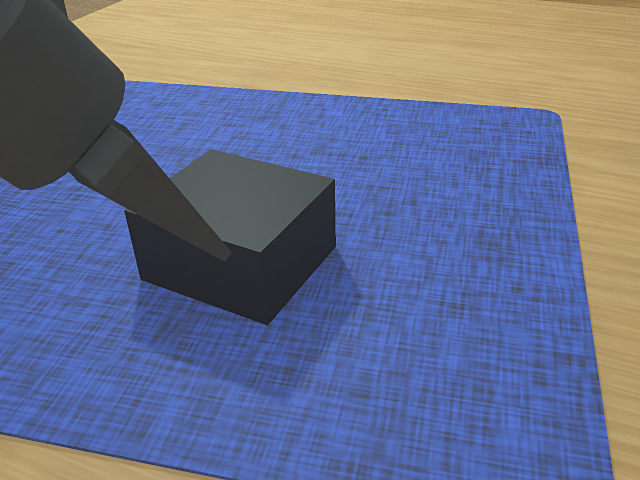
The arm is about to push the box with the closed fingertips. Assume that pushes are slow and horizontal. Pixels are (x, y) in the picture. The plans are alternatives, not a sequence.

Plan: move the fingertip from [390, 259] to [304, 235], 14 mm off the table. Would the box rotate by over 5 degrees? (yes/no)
yes

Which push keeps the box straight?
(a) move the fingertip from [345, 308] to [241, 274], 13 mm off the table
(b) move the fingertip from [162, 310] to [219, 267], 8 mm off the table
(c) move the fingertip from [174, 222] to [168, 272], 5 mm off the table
(b)
